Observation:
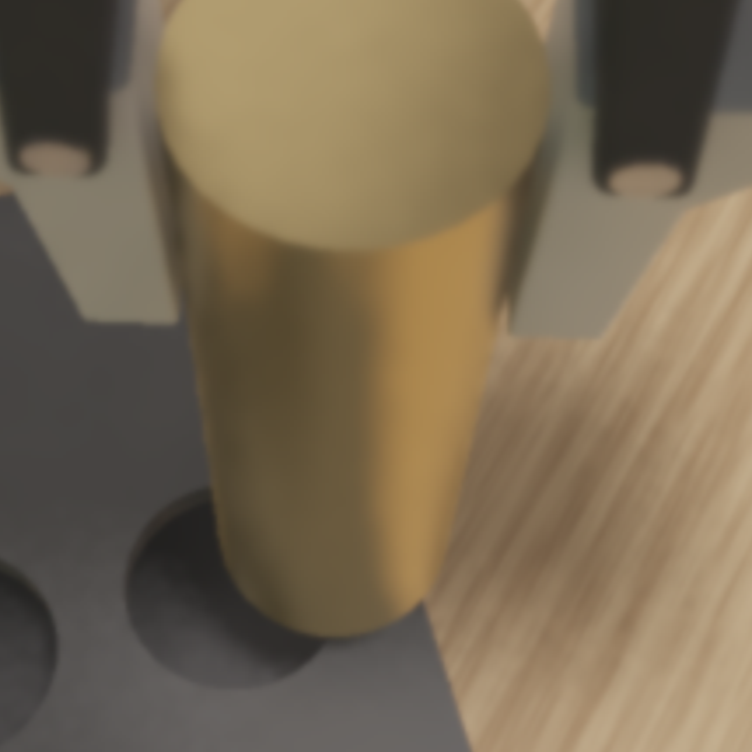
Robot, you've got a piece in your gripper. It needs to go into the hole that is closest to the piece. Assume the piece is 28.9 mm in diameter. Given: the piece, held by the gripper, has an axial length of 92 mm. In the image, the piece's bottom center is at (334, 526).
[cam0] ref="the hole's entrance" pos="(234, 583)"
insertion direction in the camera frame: [-0.01, 0.44, 0.90]

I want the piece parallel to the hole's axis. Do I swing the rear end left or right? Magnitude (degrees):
1.1° right

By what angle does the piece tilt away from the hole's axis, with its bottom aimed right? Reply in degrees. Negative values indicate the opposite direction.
1.1
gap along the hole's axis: 12.4 mm
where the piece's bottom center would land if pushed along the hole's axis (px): (330, 564)

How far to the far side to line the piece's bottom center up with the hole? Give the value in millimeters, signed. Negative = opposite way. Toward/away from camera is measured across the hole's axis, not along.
-2.9
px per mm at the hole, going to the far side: 7.1
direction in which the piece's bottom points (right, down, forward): [0.01, 0.40, 0.92]
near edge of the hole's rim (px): (231, 689)

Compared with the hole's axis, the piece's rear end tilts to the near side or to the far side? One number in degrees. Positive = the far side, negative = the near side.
-3.1

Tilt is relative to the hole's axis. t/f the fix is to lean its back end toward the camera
false
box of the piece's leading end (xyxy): [219, 422, 448, 636]
